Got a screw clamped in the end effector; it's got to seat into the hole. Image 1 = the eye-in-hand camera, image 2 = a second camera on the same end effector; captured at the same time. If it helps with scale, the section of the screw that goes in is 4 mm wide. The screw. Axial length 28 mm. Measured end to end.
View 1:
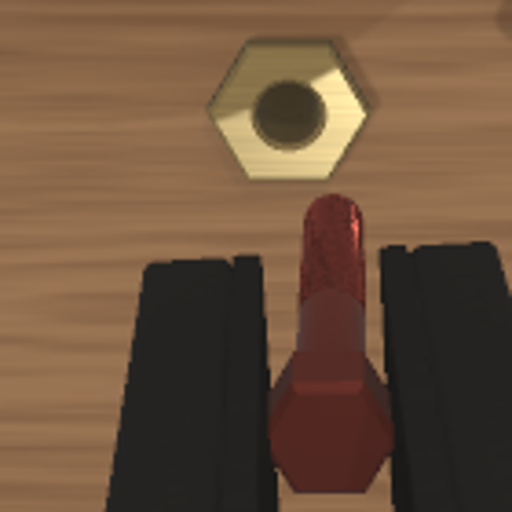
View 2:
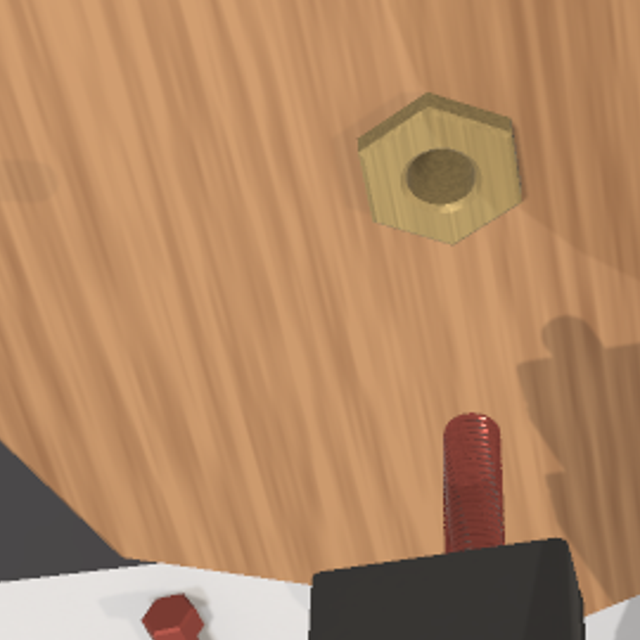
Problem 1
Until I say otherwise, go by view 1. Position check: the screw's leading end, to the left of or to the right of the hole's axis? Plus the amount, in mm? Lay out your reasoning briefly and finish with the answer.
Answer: Tip at (333, 220), hole at (288, 115)
Gap along the axis ≈ 24.4 mm
Pushed straight in, it lands at (320, 103)
Its miss has a component of 32.5 px to the right
Scale that way ≈ 12.64 px/mm
Offset = 32.5 / 12.64 = 2.6 mm
=> right, 2.6 mm
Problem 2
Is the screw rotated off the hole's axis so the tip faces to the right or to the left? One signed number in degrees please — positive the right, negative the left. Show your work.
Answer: Tip at (333, 220)
20 mm back along its center line: (330, 367)
If it were straight, that would be at (349, 361)
The difference has a component of 19.9 px to the left
At about 18.39 px/mm, that's 19.9 / 18.39 = 1.1 mm
Its tail end leans asin(1.1 / 20) = 3° that way, so its tip points to the right
=> 3
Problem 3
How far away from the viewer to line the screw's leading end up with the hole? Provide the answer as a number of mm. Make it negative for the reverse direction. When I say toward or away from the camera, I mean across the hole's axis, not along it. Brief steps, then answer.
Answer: View 1: tip at (333, 220), hole at (288, 115)
View 2: tip at (471, 433), hole at (441, 181)
Let g be the gap along the axis, d the offset away from view 1's camera, and s the offset to the right in view 1
s ≈ 2.6 mm
In view 1 it looks 7.0 mm out along the axis: 0.32 g + 0.95 d - 0.03 s = 7.0
In view 2 it looks 16.9 mm out along the axis: 0.62 g + 0.15 d + 0.77 s = 16.9
Solving: g = 24.2 mm, d = -0.7 mm
=> 0.7
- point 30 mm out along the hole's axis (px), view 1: (297, 270)
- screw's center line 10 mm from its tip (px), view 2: (474, 535)
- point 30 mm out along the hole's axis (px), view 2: (455, 468)
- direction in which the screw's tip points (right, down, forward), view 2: [-0.01, -0.70, 0.71]
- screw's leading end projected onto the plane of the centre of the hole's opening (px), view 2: (459, 205)
